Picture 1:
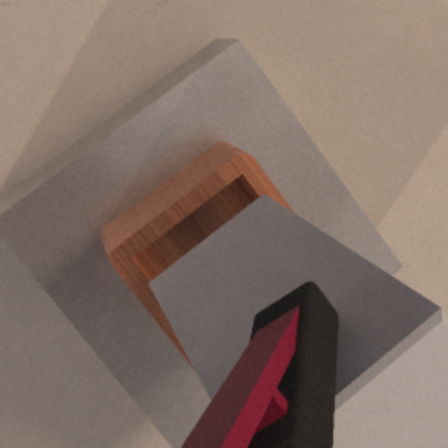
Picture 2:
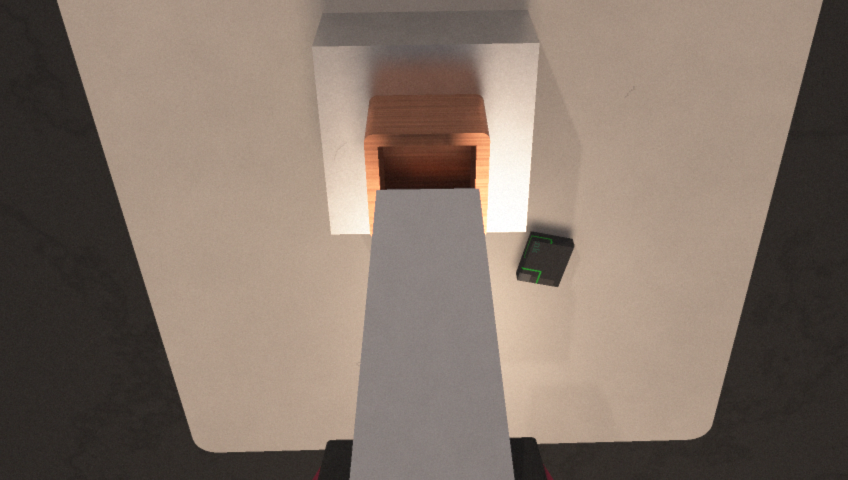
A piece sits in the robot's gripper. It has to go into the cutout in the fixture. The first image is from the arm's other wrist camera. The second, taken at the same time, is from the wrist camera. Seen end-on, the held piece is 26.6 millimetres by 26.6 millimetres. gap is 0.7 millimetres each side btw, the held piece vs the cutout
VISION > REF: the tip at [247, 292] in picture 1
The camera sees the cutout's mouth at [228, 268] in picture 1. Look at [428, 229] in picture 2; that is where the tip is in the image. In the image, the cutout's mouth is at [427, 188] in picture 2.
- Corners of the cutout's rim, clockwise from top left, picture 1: [131, 258], [242, 173], [319, 277], [213, 363]
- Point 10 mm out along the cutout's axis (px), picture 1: [236, 278]
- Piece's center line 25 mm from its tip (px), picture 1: [276, 324]
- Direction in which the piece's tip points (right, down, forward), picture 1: [-0.29, -0.04, 0.96]
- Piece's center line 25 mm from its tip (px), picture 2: [429, 287]
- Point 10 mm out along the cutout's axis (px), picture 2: [427, 206]
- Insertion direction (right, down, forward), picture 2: [0.00, -0.57, 0.82]
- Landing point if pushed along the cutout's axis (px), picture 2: [427, 187]
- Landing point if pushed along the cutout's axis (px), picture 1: [227, 269]
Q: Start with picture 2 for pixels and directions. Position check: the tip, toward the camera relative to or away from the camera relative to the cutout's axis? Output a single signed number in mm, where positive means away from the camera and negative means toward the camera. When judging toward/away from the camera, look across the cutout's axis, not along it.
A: 0
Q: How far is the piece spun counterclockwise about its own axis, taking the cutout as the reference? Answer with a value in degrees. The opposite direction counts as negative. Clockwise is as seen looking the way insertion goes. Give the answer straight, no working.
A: 0
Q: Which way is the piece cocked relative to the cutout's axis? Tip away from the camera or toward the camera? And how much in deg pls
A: 0°
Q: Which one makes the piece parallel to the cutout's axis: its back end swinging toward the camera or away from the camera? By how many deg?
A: 0°
